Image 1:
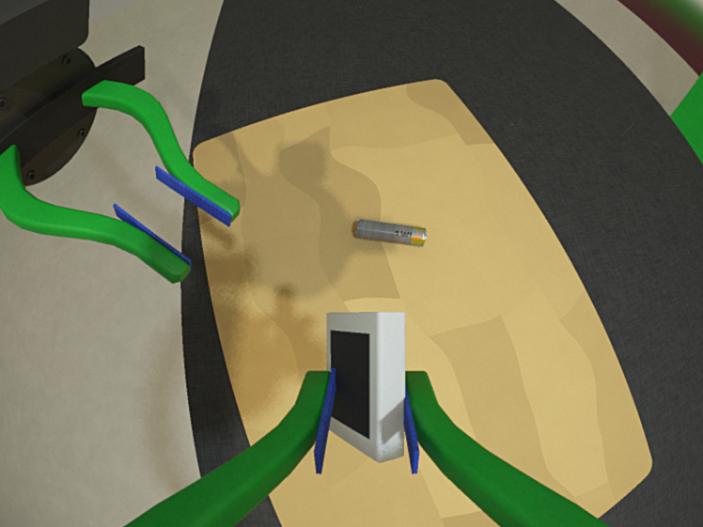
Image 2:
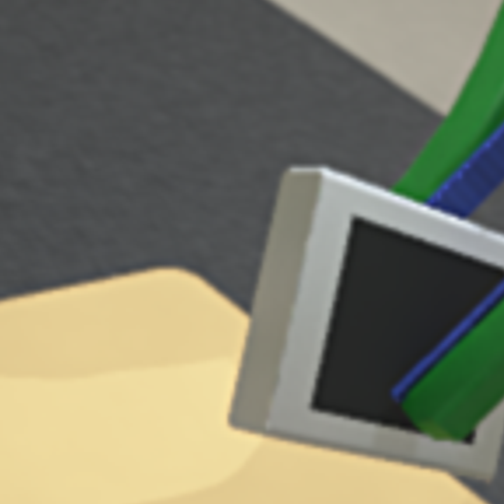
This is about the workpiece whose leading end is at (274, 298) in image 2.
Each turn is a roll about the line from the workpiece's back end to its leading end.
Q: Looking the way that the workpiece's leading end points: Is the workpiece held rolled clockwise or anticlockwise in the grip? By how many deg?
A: 30° clockwise

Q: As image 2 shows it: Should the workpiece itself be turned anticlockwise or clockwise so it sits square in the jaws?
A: clockwise

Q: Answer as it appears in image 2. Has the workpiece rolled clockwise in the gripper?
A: no

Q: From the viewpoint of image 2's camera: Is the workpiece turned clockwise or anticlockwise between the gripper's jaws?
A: anticlockwise
